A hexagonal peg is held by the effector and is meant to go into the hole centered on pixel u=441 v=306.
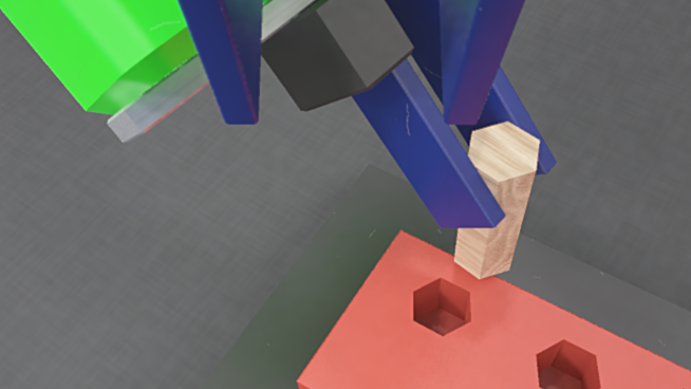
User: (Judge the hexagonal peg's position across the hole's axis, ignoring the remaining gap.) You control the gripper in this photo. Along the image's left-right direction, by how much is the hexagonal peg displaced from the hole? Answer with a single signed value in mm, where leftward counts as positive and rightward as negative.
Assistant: -10 mm
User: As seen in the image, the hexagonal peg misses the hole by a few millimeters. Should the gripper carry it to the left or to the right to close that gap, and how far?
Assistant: To the left, 10 mm
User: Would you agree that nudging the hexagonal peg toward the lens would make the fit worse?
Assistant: No
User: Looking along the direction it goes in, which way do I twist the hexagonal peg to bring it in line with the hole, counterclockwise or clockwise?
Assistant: Twist it 11° counterclockwise.
